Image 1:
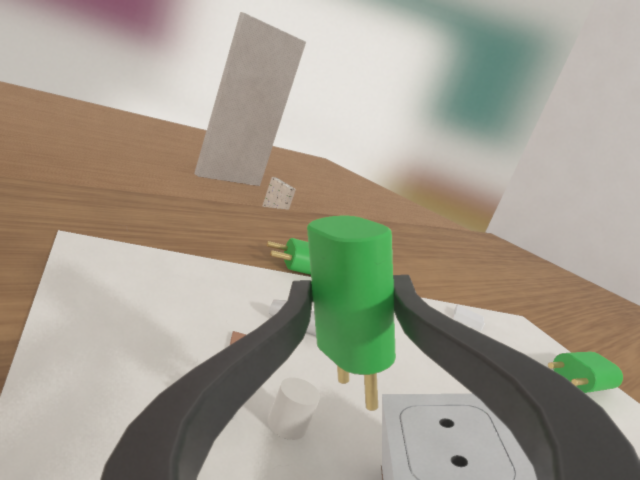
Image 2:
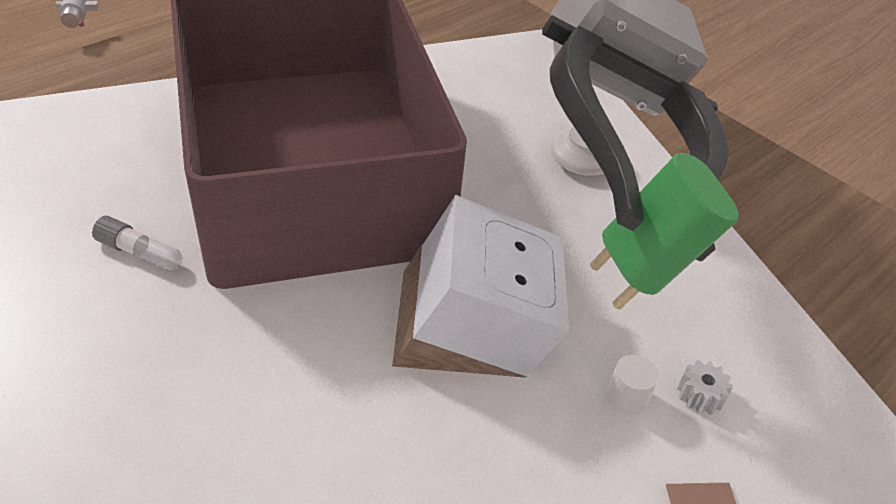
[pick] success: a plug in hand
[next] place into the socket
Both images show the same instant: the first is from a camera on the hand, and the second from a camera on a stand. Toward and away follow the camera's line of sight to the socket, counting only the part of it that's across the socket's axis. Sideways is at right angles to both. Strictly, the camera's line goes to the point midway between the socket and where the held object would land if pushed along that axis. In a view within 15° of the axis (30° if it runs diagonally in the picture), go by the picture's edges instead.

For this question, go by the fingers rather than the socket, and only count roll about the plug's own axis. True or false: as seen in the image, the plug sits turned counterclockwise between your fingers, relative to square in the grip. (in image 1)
True

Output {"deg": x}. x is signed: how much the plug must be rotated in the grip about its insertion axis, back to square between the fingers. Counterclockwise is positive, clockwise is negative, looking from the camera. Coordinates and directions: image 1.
{"deg": -29}

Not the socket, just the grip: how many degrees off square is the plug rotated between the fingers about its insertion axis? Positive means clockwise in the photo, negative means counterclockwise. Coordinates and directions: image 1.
-29°

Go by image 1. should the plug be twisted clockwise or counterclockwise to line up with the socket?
clockwise

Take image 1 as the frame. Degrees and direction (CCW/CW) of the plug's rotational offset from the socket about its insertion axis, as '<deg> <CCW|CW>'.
29 CCW

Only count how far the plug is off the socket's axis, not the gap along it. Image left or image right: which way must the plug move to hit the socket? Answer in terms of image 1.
Image right

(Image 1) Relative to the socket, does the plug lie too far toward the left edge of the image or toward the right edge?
It lies too far toward the left edge.

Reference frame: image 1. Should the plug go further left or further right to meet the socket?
right

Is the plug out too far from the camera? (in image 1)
Yes

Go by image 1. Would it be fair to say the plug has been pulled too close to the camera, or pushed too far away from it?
pushed

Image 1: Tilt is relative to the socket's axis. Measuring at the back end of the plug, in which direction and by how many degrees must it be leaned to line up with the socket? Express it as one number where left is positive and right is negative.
-2°

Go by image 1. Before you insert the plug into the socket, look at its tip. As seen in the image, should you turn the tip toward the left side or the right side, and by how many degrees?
The left side, 2 degrees

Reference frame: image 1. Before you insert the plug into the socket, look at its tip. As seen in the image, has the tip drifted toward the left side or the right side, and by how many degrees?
The right side, 2 degrees
